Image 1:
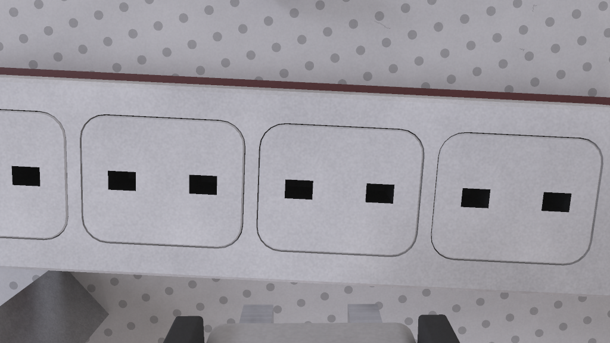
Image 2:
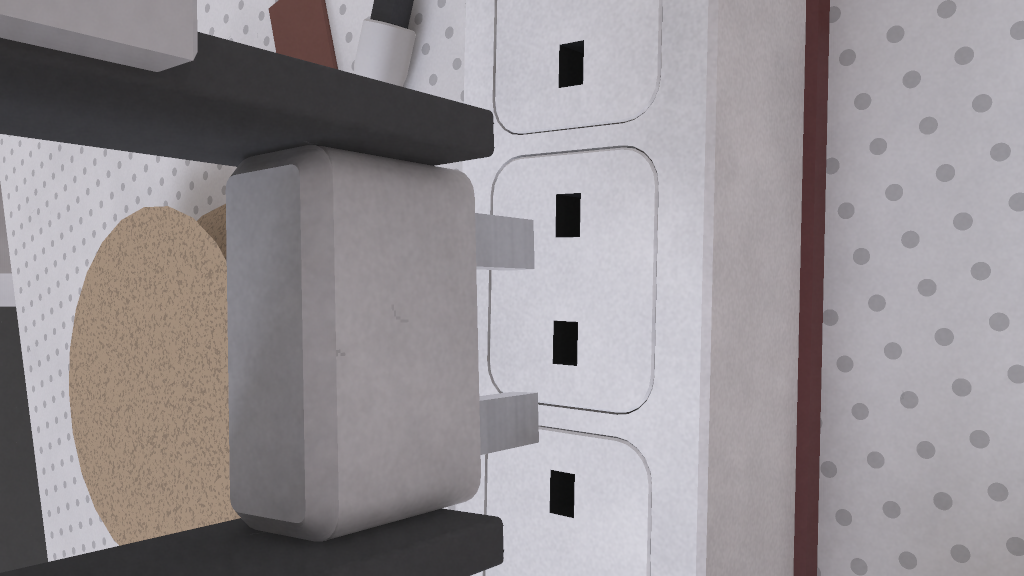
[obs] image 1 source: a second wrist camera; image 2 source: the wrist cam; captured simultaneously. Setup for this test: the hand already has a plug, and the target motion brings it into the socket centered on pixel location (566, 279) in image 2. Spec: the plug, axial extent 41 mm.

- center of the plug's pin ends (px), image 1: [310, 311]
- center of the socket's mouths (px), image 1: [339, 191]
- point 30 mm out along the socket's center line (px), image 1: [347, 220]
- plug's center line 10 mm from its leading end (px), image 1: [310, 335]
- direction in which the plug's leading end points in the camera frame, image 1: [0.01, -0.21, 0.98]
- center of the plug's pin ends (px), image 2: [525, 330]
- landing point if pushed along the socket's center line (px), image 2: [663, 324]
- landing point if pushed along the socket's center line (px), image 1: [310, 258]
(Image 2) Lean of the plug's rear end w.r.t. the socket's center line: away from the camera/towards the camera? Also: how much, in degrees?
2.6° towards
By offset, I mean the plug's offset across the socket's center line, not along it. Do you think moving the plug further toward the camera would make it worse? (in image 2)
Yes
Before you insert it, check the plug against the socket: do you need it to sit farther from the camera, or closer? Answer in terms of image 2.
Farther
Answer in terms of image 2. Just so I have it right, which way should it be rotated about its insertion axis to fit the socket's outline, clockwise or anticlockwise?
Clockwise
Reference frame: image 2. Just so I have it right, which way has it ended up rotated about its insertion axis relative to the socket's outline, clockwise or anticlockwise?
Anticlockwise
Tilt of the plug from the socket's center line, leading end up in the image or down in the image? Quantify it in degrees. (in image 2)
0.0°
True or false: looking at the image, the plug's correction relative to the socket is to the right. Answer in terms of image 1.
True
